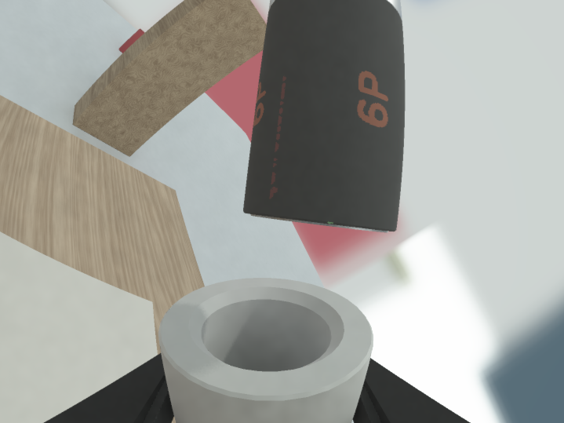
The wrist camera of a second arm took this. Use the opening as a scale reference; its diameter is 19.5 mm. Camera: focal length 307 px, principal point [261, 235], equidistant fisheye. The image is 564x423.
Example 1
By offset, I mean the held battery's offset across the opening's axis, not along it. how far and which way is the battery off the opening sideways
6.1 mm right
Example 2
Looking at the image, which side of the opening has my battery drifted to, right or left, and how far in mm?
Right, 6.1 mm
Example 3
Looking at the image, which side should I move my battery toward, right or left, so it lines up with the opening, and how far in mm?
Left, 6.1 mm
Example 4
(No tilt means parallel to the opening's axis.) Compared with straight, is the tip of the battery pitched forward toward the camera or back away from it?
The tip is pitched forward toward the camera.
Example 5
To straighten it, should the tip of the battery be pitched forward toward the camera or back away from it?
The tip should be pitched back away from the camera.
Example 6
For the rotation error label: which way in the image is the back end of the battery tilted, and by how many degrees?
Right, 4°
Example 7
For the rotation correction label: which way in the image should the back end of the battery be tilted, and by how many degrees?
Left, 4°
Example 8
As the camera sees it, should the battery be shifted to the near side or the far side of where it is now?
the far side
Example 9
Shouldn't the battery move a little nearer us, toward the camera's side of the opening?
No
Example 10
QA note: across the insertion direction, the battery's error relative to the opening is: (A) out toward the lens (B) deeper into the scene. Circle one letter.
A
